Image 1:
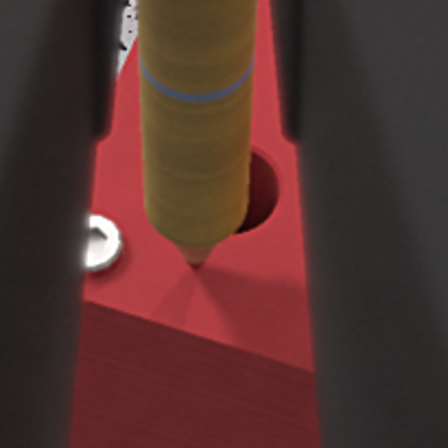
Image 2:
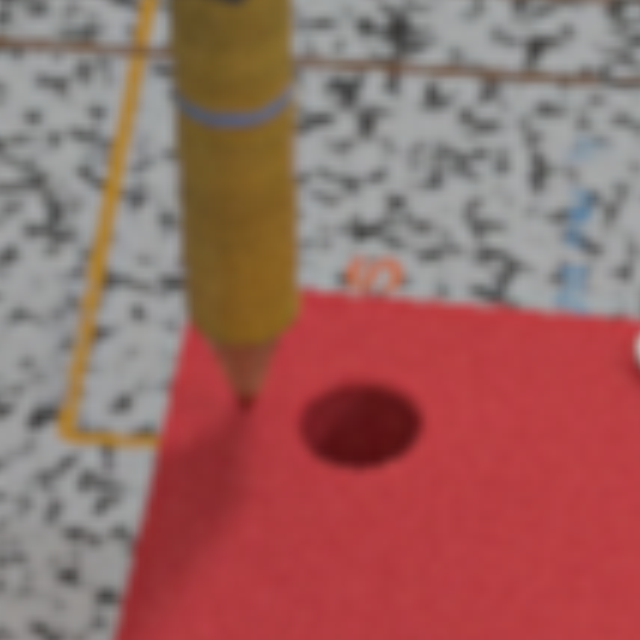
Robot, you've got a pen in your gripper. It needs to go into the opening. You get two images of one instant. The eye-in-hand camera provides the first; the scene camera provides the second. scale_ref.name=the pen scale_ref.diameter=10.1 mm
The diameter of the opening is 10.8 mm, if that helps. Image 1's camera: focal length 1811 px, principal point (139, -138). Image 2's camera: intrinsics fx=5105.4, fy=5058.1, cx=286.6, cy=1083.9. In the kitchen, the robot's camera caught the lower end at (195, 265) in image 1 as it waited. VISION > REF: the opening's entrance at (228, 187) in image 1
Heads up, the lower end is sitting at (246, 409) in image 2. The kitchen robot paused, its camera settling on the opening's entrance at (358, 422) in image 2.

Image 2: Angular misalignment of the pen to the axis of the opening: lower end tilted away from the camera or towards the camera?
away
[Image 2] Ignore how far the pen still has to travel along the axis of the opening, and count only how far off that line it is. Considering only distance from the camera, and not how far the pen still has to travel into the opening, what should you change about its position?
Move it closer to the camera
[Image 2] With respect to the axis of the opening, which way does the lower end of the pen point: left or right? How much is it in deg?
right, 1°
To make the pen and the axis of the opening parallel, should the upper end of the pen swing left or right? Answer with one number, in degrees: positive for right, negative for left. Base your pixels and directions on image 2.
1
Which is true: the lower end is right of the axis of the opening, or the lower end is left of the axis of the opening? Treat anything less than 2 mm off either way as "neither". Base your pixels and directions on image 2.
left
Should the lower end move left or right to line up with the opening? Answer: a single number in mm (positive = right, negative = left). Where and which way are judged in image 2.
9.8
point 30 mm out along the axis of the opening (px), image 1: (216, 21)
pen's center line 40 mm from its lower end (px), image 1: (196, 48)
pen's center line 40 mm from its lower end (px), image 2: (232, 77)
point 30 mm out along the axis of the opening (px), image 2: (358, 164)
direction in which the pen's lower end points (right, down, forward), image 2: [0.02, 0.57, 0.82]
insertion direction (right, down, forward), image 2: [0.01, 0.62, 0.79]
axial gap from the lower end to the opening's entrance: 0.2 mm
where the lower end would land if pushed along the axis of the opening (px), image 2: (246, 410)
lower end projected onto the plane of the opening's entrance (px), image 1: (195, 266)
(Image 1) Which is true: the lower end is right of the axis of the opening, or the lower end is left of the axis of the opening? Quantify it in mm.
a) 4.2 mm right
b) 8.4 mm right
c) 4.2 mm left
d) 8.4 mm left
c
